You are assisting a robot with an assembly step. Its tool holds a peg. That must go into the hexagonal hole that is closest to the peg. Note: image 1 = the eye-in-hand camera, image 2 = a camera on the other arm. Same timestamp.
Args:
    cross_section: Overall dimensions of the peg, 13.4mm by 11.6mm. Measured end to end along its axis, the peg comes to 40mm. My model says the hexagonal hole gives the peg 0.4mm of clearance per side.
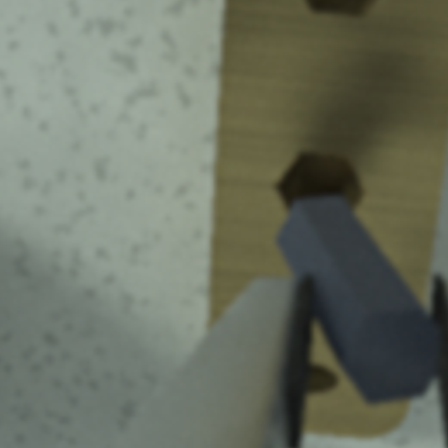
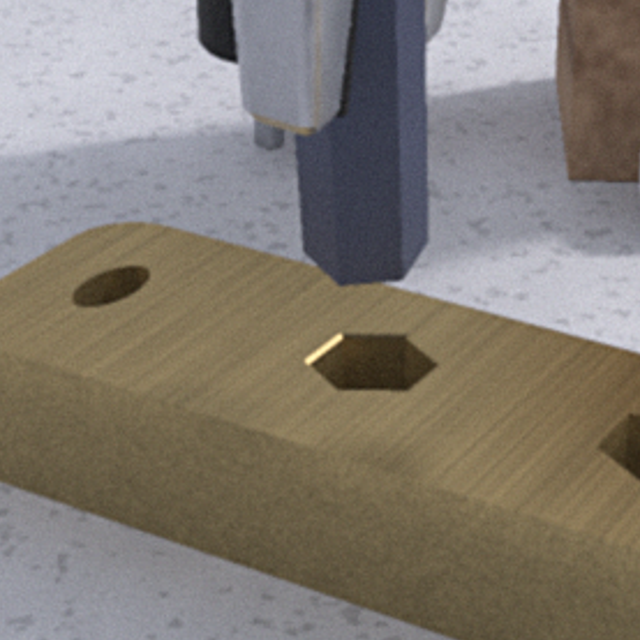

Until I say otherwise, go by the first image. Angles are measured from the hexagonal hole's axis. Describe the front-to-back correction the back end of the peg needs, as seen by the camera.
Leaning away from the camera
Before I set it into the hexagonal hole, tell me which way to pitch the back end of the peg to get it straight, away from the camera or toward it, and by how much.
Away from the camera by 7°
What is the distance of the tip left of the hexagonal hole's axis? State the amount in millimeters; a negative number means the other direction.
-1
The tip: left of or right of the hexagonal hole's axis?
Right
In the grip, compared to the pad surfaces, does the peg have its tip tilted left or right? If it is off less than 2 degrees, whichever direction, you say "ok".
Left
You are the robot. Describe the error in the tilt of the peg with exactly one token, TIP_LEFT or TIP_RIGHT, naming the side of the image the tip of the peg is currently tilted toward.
TIP_LEFT
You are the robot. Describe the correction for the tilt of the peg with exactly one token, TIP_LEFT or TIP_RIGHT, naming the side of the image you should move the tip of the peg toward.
TIP_RIGHT
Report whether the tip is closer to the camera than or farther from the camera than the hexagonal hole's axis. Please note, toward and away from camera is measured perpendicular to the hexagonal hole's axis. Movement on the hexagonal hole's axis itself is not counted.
Farther
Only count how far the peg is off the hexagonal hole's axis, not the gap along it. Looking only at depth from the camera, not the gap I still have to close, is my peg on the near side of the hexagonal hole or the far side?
It's on the far side.
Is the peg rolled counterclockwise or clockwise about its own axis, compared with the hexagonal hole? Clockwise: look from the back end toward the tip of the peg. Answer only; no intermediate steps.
Counterclockwise
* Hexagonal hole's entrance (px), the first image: [320, 191]
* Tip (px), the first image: [319, 235]
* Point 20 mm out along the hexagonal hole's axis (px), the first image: [313, 249]
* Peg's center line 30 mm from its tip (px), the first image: [373, 322]
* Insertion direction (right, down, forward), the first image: [0.01, -0.37, 0.93]
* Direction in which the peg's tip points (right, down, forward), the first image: [-0.26, -0.27, 0.93]
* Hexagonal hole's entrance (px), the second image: [373, 361]
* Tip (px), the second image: [366, 246]
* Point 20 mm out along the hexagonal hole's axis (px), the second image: [374, 194]
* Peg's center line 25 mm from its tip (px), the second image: [357, 55]
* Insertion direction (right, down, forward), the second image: [-0.02, 0.88, 0.48]
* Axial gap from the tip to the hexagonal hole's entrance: 14 mm
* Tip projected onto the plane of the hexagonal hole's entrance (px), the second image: [365, 362]
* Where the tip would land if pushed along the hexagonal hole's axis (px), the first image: [324, 195]
